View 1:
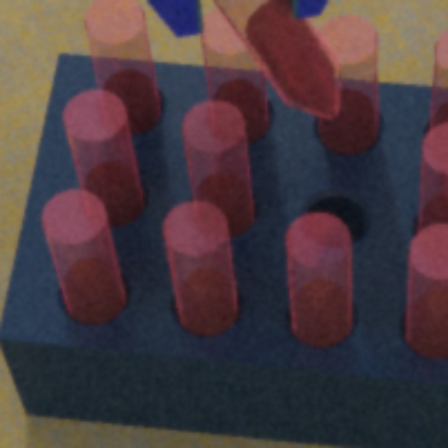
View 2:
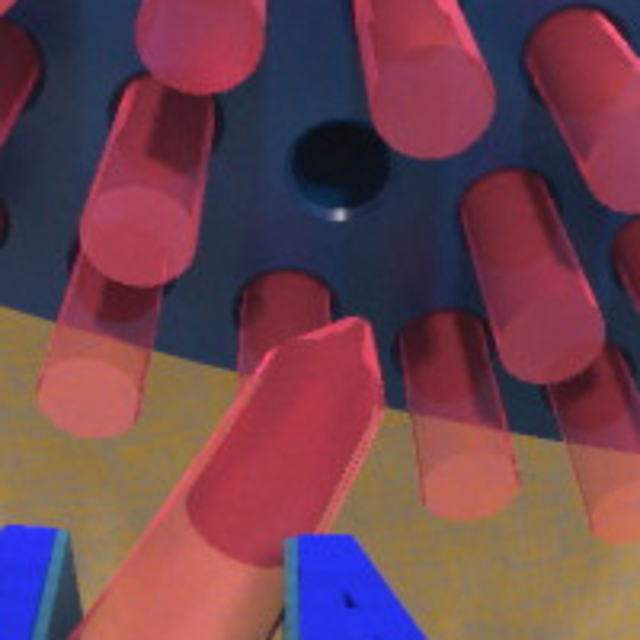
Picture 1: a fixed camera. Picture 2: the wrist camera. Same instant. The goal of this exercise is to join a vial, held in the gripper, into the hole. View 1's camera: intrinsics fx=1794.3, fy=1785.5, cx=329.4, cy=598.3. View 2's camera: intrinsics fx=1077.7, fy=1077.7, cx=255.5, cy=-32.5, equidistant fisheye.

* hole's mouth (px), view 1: [335, 219]
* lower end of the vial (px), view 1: [331, 112]
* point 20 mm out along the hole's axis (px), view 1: [334, 170]
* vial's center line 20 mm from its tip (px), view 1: [297, 61]
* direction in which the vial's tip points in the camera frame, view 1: [0.36, 0.30, 0.88]
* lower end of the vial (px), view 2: [356, 328]
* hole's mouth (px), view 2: [341, 170]
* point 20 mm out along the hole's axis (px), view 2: [348, 241]
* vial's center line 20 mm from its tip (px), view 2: [297, 434]
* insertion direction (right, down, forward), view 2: [0.03, -0.30, 0.95]
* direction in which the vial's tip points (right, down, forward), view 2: [0.37, -0.26, 0.89]
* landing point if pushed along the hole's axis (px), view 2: [341, 166]
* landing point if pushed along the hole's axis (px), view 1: [334, 216]
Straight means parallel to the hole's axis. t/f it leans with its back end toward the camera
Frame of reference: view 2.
true
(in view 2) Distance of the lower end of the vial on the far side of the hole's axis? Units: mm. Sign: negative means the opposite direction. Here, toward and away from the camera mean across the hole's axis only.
-0.8
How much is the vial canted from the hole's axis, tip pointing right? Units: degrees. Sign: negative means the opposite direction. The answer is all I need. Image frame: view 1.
20
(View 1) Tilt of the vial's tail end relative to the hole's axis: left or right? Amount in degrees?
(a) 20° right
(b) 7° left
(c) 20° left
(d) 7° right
c
